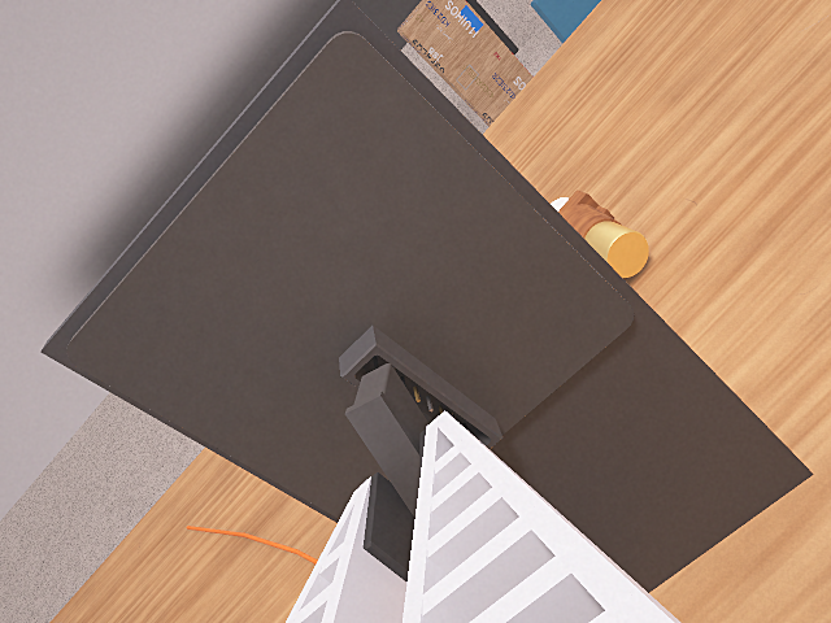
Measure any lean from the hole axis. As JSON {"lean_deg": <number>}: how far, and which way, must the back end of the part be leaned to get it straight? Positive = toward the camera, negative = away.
{"lean_deg": -12}
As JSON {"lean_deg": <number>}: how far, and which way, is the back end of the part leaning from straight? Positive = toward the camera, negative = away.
{"lean_deg": 12}
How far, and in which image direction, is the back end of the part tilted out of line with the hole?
9° to the left
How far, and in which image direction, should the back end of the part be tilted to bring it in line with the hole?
9° to the right
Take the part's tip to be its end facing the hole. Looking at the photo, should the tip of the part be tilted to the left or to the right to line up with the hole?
To the left.
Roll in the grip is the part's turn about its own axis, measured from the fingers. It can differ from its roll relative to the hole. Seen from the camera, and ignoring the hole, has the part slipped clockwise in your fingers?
Yes
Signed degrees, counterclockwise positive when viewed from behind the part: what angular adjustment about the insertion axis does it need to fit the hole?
+15
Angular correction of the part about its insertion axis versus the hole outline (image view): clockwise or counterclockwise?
counterclockwise
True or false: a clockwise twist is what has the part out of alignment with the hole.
True
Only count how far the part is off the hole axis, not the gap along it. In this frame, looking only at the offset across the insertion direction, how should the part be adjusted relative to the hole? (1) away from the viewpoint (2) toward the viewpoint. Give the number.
1
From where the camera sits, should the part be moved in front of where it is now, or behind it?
behind
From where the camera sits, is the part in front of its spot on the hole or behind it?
in front
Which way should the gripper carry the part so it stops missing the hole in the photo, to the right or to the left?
It should carry it to the right.
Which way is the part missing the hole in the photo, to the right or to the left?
It's missing it to the left.
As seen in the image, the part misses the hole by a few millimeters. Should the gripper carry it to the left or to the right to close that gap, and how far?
To the right, 2 mm
